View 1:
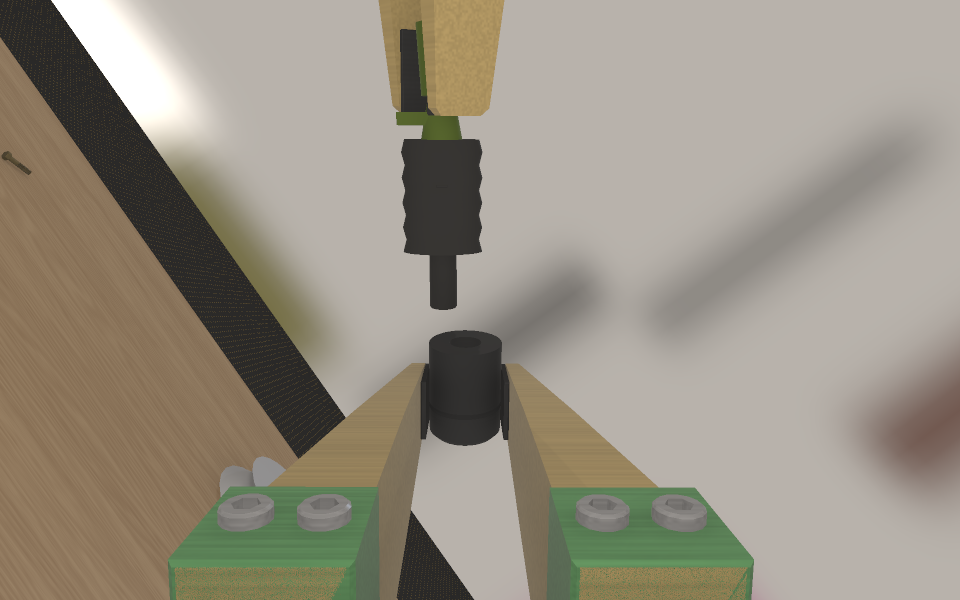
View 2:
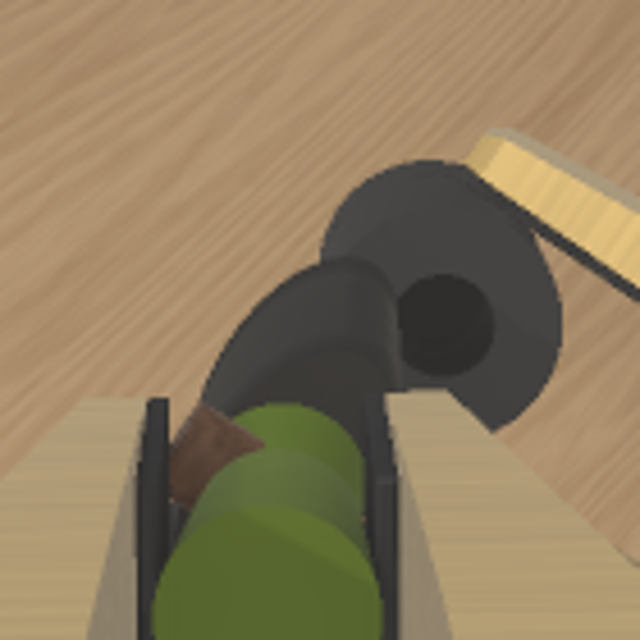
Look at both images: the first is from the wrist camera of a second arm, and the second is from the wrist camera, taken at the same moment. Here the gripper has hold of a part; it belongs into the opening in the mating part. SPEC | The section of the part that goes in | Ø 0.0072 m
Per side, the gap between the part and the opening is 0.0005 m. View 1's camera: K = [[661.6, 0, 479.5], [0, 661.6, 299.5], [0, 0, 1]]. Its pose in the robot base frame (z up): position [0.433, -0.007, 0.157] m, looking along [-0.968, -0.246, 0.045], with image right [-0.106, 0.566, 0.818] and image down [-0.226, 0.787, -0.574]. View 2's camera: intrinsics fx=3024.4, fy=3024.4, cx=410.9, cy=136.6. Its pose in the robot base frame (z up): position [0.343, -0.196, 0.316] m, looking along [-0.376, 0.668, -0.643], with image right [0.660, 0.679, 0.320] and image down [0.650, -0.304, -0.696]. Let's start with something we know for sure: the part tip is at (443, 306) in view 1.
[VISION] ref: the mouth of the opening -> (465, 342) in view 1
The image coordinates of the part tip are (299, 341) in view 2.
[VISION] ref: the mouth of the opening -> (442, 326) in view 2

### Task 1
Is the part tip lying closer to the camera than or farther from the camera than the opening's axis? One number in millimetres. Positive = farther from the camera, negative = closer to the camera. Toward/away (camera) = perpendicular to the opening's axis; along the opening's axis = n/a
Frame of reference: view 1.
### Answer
9.5

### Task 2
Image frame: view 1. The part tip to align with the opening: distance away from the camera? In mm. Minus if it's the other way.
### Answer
-9.5

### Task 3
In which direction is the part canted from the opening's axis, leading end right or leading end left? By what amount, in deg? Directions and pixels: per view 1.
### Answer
1° right

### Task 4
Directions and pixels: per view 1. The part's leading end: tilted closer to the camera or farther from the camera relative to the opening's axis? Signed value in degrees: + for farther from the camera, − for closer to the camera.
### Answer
-1
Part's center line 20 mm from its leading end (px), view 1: (442, 232)
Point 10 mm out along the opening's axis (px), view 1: (465, 305)
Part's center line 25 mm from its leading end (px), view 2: (290, 416)
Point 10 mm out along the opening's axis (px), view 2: (449, 353)
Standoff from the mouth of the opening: 6.7 mm
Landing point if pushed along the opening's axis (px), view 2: (299, 323)
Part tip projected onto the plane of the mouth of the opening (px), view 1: (443, 330)
